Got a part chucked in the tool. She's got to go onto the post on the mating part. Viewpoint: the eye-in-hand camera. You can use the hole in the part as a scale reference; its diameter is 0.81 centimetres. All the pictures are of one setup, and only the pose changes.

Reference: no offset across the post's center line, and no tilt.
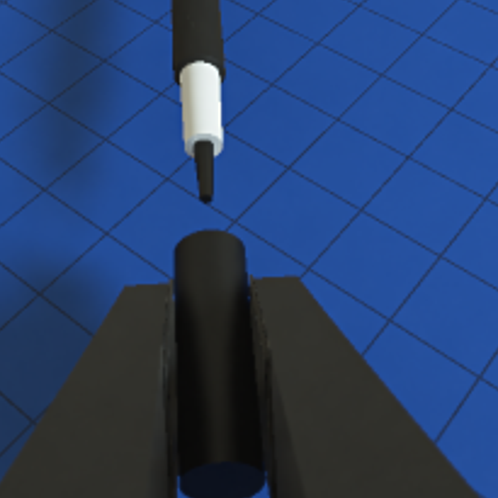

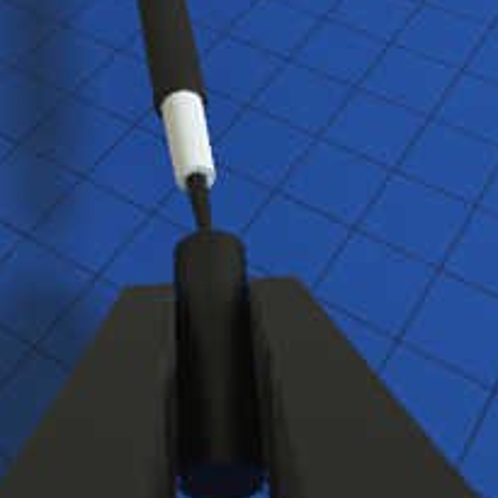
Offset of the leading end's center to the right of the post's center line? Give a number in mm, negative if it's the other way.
-0.1

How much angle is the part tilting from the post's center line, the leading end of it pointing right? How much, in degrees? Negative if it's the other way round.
+6
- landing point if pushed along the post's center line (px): (206, 234)
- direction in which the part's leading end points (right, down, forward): [-0.05, -0.63, 0.77]

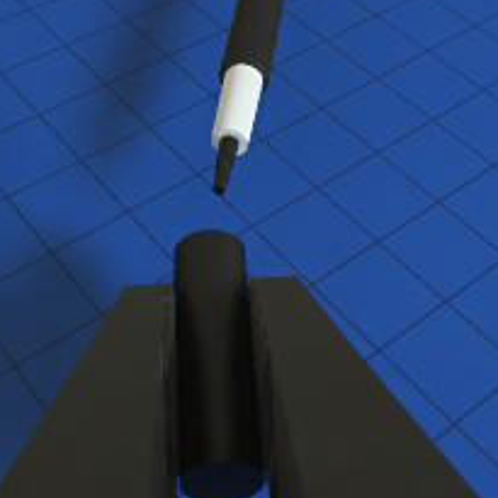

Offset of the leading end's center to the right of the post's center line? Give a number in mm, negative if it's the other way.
+0.6

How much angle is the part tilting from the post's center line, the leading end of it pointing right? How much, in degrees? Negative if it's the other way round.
-13

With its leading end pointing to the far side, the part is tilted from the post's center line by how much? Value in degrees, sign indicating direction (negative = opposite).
-1
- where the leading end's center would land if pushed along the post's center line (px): (224, 183)
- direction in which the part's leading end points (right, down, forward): [-0.05, -0.63, 0.77]
